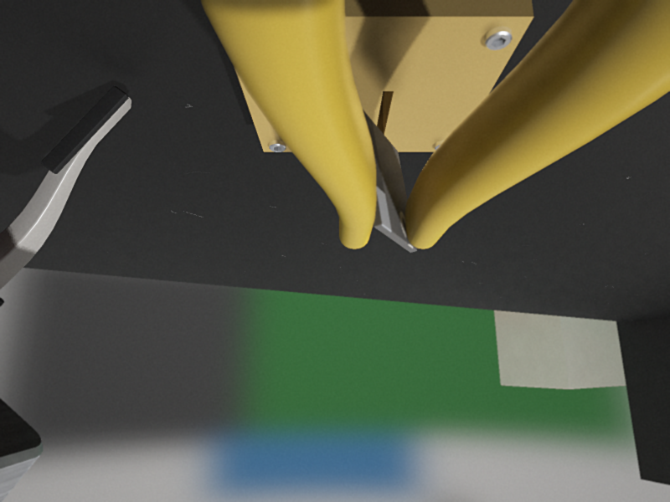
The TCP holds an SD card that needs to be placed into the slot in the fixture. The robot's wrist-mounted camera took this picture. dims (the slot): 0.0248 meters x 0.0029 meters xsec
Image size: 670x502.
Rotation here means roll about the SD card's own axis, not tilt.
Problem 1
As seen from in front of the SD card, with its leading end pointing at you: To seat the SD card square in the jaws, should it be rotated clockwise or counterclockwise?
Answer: counterclockwise
